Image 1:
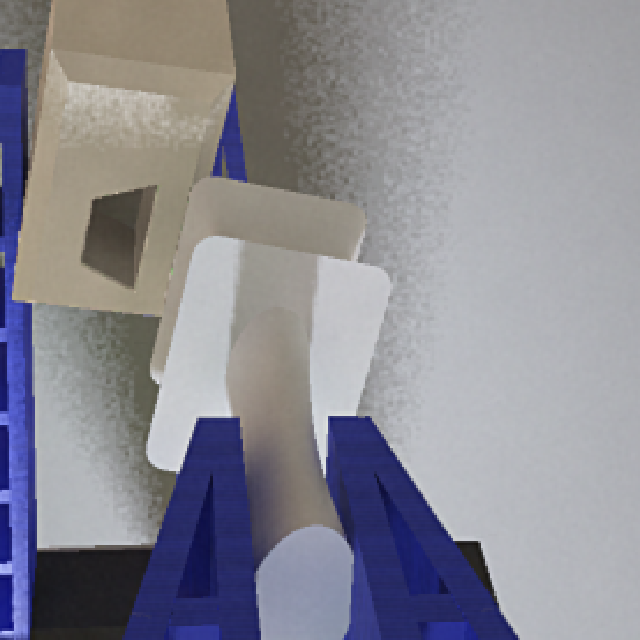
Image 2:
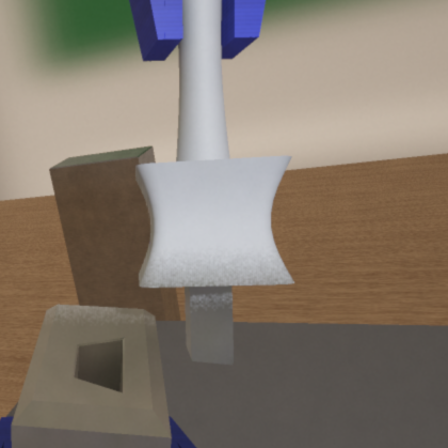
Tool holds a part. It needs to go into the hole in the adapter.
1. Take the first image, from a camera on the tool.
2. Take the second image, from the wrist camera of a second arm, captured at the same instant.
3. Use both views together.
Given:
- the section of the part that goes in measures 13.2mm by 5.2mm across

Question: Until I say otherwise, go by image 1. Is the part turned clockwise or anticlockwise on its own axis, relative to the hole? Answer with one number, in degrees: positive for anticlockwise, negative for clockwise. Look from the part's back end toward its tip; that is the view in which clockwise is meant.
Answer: -1.8

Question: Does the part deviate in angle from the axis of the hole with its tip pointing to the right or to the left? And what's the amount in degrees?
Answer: 0.9 degrees right

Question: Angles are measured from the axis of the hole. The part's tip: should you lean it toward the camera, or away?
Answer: toward

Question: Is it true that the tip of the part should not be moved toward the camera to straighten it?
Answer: No

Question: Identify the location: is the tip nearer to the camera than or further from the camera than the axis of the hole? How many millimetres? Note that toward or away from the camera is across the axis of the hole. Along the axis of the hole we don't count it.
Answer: 2.3 mm further

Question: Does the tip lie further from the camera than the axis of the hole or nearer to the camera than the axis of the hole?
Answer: Further
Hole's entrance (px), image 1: (116, 236)
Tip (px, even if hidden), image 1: (251, 252)
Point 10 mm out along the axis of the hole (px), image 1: (115, 296)
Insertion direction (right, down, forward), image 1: [-0.08, -0.52, 0.85]
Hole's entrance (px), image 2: (99, 361)
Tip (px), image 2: (207, 354)
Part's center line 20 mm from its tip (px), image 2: (203, 215)
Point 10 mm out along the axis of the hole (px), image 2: (102, 297)
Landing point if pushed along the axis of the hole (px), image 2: (206, 364)
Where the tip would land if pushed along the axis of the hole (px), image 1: (250, 243)
